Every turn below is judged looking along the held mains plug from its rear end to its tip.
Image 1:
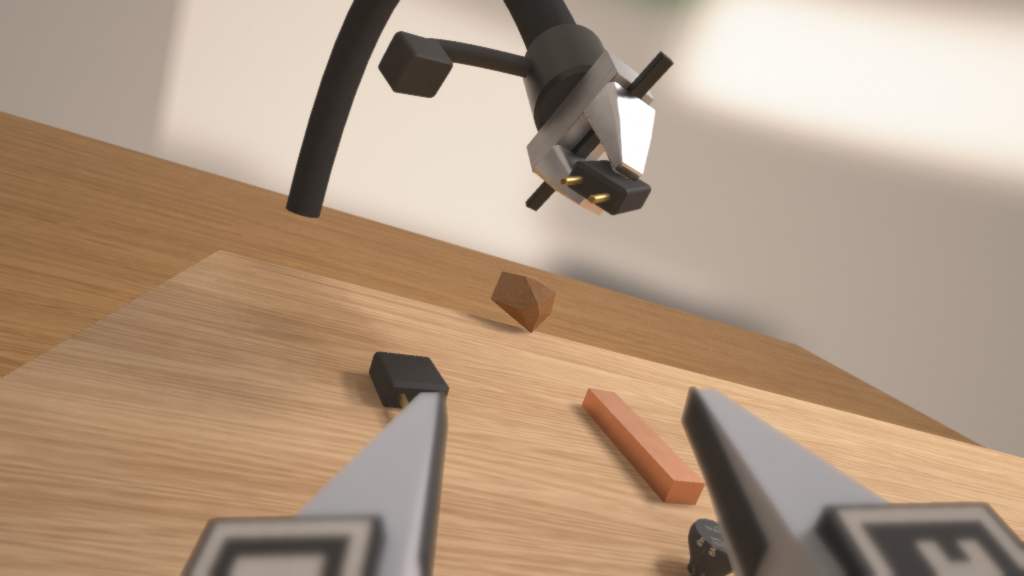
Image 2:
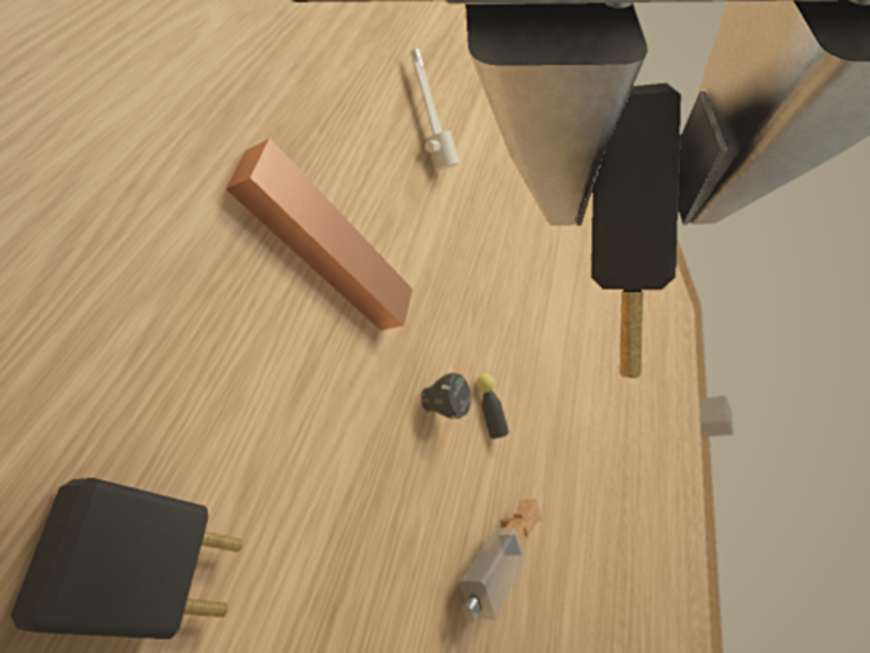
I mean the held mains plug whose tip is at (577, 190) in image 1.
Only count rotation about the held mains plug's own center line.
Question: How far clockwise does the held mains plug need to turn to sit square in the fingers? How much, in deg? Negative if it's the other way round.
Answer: -19
